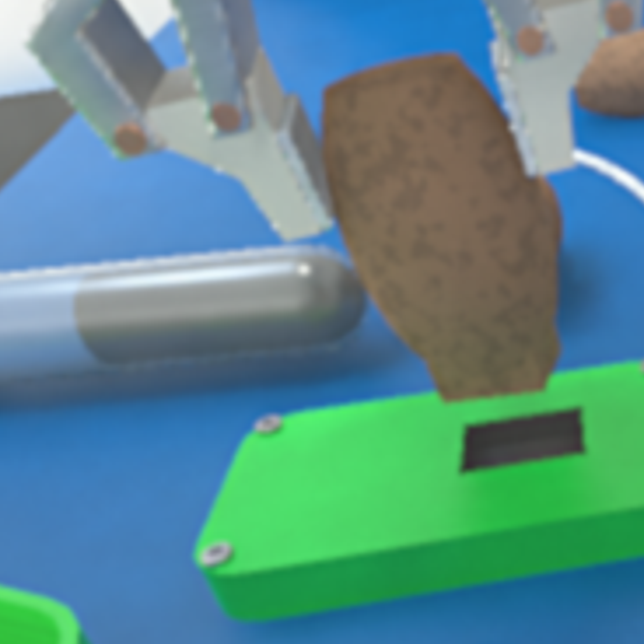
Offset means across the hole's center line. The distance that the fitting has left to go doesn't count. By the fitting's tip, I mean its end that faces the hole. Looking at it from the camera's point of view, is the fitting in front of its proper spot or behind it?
behind

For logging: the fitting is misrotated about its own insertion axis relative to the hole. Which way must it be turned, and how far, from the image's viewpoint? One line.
counterclockwise 14.3 degrees

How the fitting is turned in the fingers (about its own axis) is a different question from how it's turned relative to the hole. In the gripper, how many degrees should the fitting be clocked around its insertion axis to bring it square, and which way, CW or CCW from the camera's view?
18.4° CCW

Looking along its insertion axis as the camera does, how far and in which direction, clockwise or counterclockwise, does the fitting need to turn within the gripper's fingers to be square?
It needs to turn 18.4° counterclockwise in the fingers.

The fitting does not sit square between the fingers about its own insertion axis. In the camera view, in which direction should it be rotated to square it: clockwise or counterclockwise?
Counterclockwise

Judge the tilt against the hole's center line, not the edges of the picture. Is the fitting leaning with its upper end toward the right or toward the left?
Its upper end is leaning toward the left.

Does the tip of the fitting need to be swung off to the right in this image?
No.
